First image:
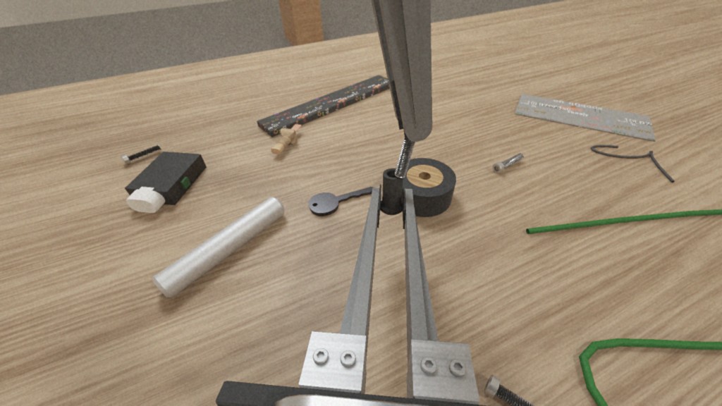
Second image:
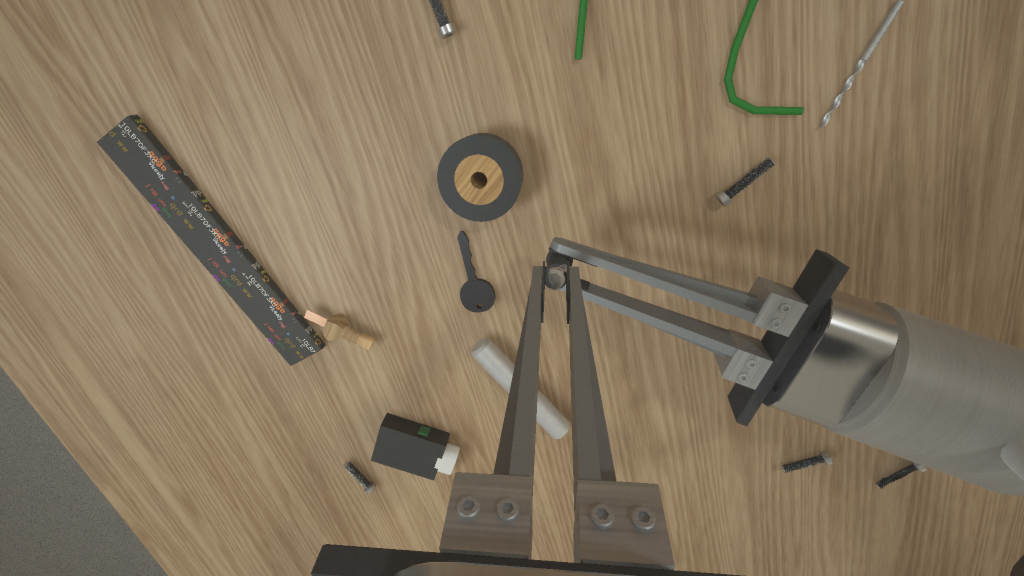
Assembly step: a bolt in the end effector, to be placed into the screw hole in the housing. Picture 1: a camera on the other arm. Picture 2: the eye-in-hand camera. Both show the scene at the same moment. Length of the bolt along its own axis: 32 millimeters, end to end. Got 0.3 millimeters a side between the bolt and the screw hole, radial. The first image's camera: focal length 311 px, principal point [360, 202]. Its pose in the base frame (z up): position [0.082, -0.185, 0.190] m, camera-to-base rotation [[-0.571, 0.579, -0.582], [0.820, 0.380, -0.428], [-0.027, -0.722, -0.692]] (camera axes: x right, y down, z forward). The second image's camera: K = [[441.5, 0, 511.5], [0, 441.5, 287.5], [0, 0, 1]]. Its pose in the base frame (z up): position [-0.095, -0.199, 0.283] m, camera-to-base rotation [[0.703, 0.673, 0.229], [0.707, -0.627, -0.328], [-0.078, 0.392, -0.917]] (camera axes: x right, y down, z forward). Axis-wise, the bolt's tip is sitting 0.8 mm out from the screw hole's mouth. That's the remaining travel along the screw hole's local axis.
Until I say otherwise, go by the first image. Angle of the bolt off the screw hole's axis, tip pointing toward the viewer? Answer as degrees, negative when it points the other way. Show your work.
If it were straight, the bolt would be seen about 56° from end-on
It's seen about 65° from end-on
Its tail end leans 65 - 56 = 9° away from the viewer, so its tip points toward the viewer
So: 9
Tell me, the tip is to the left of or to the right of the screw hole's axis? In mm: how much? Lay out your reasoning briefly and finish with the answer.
Tip at [399, 175], screw hole at [393, 173]
Gap along the axis ≈ 0.8 mm
Pushed straight in, it lands at [399, 176]
Its miss has a component of 6.7 px to the right
Scale that way ≈ 1.87 px/mm
Offset = 6.7 / 1.87 = 3.6 mm
So: Right, 3.6 mm
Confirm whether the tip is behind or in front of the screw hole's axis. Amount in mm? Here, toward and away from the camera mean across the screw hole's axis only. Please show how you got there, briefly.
The first image: tip at [399, 175], screw hole at [393, 173]
The second image: tip at [564, 270], screw hole at [556, 274]
Let g be the gap along the axis, d the offset away from the first image's camera, and s the offset to the right in the first image
s ≈ 3.6 mm
In the first image it looks -0.8 mm out along the axis: 0.84 g + 0.55 d - 0.01 s = -0.8
In the second image it looks 3.1 mm across the axis (right is positive): -0.99 d + 0.15 s = 3.1
Solving: g = 0.8 mm, d = -2.6 mm
So: In front, 2.6 mm
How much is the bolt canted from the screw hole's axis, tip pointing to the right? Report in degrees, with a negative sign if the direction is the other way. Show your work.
Tip at [399, 175]
10 mm back along its center line: [404, 158]
If it were straight, that would be at [400, 159]
The difference has a component of 3.7 px to the right
At about 1.96 px/mm, that's 3.7 / 1.96 = 1.9 mm
Its tail end leans asin(1.9 / 10) = 11° that way, so its tip points to the left
So: -11
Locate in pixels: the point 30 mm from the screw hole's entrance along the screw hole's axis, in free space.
[396, 121]
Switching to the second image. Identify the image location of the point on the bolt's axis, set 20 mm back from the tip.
[558, 275]
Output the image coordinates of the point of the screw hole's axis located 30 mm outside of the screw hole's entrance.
[551, 299]
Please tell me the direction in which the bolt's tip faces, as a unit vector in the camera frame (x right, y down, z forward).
[0.23, -0.15, 0.96]
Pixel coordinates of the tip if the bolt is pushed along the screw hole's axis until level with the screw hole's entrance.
[564, 269]
